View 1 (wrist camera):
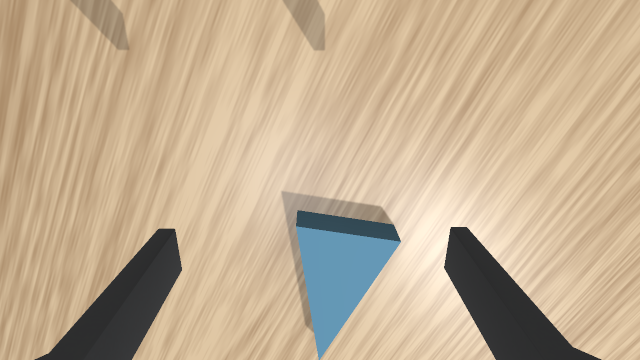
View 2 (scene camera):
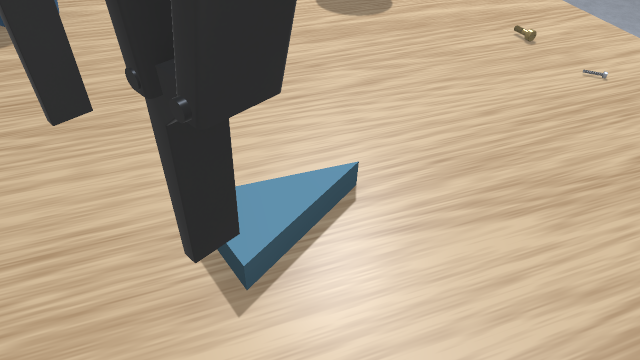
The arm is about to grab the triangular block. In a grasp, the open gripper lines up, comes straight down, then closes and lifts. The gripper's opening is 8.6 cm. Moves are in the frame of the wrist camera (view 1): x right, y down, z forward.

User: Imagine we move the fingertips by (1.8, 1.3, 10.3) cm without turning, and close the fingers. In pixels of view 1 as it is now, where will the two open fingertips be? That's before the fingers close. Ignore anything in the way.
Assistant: (276, 237) and (417, 236)

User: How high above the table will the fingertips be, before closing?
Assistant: 0.3 cm

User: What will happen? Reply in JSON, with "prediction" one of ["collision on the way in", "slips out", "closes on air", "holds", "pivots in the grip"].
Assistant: {"prediction": "holds"}

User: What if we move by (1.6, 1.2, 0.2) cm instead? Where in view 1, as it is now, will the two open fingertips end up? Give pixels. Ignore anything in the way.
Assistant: (230, 285) and (494, 282)

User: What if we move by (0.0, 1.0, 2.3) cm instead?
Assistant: (202, 264) and (425, 263)

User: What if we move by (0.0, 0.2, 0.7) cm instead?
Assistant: (187, 250) and (439, 248)

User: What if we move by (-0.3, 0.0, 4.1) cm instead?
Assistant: (210, 231) and (407, 230)
